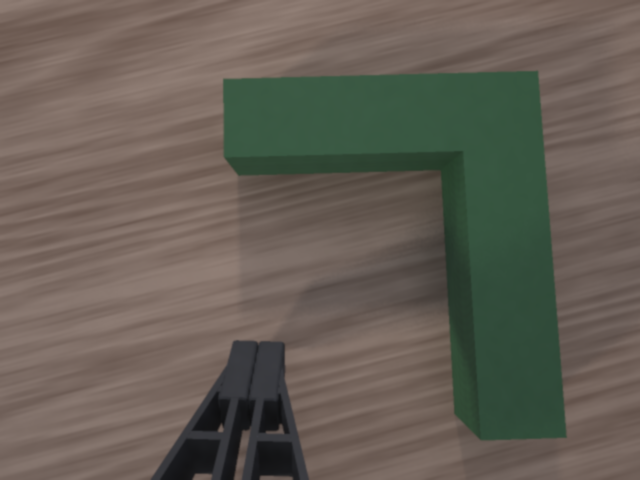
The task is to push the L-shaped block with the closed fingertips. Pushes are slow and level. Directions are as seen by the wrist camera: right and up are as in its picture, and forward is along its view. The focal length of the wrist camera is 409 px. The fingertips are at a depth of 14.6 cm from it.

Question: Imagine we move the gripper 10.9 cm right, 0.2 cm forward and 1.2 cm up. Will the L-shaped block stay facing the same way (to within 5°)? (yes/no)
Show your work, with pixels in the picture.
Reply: The push goes from (259, 356) to (564, 321).
In the picture, it goes mostly right.
The center of mass is at (431, 201).
The push's line passes below the center of mass.
Pushing right, below the center of mass, turns it counterclockwise.
Answer: no
